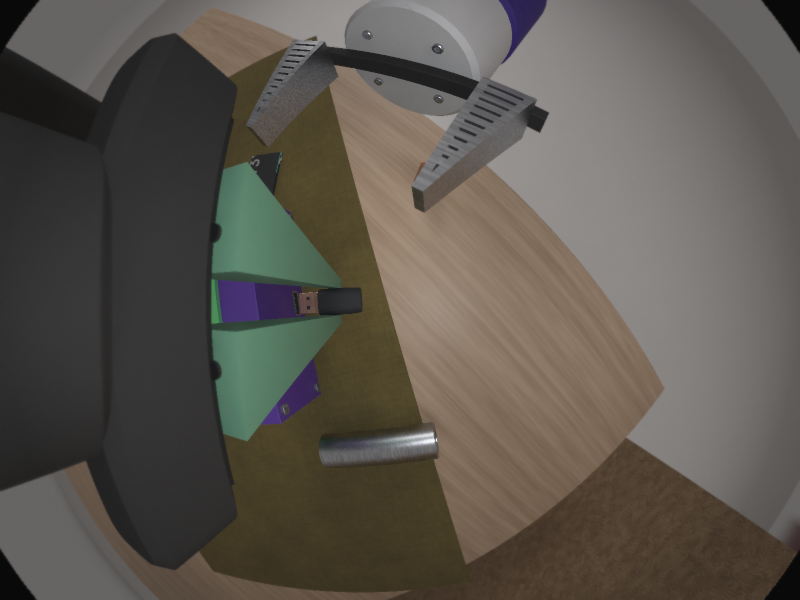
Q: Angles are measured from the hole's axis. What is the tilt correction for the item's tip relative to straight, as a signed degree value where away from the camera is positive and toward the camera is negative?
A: +6°

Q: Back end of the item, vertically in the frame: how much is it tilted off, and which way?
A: 8°, down
